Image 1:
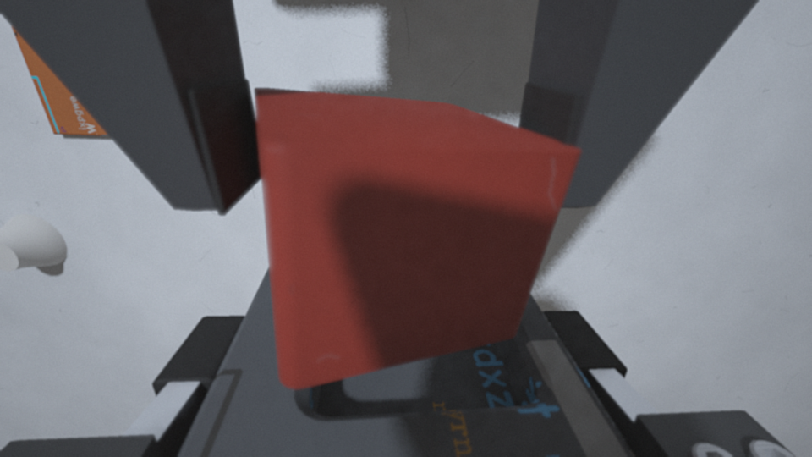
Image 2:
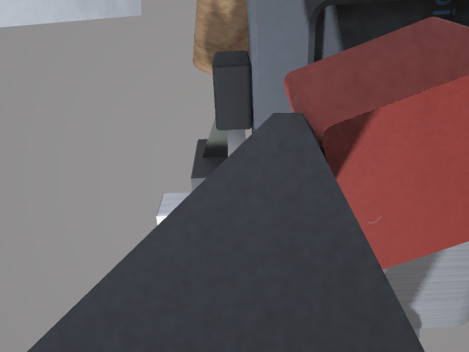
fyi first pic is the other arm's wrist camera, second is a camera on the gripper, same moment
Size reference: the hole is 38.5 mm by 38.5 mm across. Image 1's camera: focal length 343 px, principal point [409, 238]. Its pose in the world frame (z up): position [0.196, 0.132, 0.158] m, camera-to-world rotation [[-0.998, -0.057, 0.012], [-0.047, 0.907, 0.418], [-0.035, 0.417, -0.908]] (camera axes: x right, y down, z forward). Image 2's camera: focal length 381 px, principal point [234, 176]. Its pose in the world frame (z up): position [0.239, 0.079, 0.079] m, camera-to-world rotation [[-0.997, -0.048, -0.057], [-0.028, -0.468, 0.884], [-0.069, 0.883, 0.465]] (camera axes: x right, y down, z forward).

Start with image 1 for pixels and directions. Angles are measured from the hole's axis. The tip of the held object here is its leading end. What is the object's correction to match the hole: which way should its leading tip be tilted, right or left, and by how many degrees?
Right, 4 degrees
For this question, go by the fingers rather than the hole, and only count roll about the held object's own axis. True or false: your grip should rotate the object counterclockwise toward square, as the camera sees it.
False
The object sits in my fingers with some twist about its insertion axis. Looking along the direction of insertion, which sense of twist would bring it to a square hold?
Clockwise
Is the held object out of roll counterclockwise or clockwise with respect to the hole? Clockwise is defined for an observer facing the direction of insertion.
Counterclockwise
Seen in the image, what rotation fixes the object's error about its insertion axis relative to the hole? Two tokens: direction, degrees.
clockwise 17
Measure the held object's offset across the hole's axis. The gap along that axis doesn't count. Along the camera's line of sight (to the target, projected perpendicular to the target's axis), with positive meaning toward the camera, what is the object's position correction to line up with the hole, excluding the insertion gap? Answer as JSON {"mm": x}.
{"mm": -4.5}
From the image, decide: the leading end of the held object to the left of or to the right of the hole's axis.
Left
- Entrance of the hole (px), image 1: [416, 318]
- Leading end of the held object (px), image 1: [379, 284]
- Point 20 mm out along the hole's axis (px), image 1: [422, 231]
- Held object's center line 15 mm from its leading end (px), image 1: [387, 206]
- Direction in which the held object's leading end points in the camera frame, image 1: [-0.12, 0.88, 0.47]
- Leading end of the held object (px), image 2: [371, 116]
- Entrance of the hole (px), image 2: [388, 83]
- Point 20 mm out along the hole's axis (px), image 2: [423, 113]
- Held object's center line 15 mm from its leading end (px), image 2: [401, 144]
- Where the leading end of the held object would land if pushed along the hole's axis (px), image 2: [357, 99]
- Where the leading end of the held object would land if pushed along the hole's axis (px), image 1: [379, 332]
